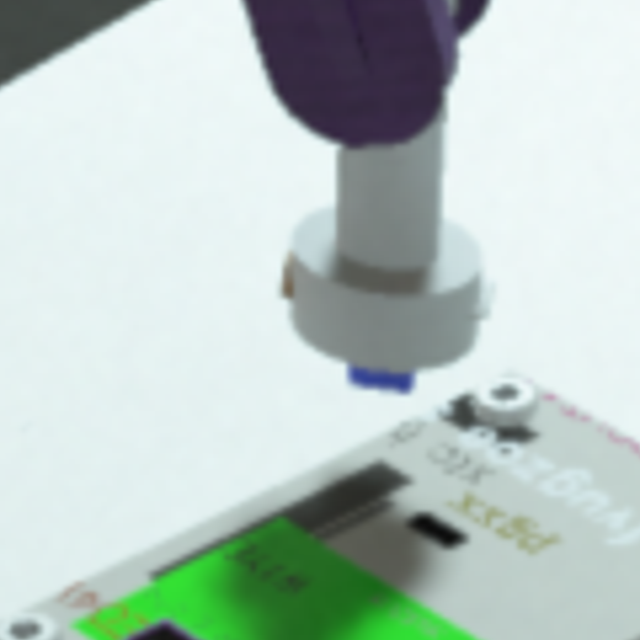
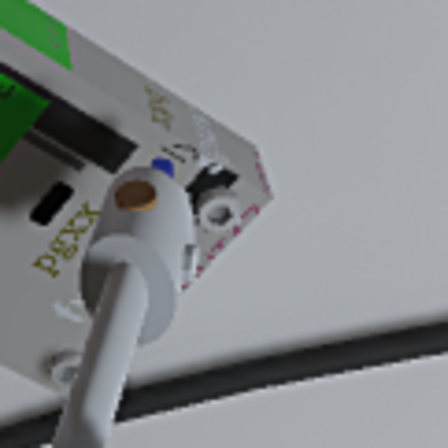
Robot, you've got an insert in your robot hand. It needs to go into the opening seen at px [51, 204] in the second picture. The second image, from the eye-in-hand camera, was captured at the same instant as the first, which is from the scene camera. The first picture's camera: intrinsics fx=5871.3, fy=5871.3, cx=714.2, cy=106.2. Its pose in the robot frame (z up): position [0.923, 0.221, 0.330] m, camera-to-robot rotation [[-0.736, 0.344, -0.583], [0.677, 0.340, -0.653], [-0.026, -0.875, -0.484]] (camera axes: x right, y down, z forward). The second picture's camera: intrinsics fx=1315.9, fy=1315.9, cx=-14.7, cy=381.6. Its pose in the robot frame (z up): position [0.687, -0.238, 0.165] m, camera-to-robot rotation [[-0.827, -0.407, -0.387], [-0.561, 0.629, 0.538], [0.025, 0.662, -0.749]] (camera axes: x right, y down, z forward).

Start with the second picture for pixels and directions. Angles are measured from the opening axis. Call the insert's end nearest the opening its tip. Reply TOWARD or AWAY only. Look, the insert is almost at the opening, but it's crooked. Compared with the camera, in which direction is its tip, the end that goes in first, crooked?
TOWARD
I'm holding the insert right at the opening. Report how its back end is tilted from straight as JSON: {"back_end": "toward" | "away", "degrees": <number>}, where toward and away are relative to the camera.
{"back_end": "away", "degrees": 6.3}
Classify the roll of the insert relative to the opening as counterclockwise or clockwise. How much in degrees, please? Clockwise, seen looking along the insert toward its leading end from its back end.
Counterclockwise, 40.1°
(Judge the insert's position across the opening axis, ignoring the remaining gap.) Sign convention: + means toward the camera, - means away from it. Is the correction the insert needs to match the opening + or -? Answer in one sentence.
The correction is -.
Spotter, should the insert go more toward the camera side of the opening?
No
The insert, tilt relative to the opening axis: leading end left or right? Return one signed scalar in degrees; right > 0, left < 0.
19.8
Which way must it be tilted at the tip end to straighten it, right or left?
left
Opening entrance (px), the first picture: (436, 530)
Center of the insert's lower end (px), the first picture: (381, 380)
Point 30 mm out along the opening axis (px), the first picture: (421, 268)
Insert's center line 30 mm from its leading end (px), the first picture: (389, 187)
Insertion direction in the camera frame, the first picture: [0.03, 0.87, 0.48]
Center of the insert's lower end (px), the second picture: (163, 178)
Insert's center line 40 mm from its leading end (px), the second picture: (88, 415)
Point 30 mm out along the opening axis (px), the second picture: (66, 343)
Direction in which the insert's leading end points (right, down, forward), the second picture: [0.29, -0.75, 0.59]
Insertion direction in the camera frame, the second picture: [-0.02, -0.66, 0.75]
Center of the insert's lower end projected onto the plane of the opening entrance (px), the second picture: (155, 145)
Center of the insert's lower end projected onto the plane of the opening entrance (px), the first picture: (385, 448)
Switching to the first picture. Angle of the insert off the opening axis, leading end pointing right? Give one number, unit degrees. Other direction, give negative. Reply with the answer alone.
-3.8
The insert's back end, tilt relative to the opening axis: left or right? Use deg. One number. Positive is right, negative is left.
3.8
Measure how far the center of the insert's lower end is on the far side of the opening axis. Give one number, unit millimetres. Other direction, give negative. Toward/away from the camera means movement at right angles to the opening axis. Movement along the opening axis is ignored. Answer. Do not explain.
15.8
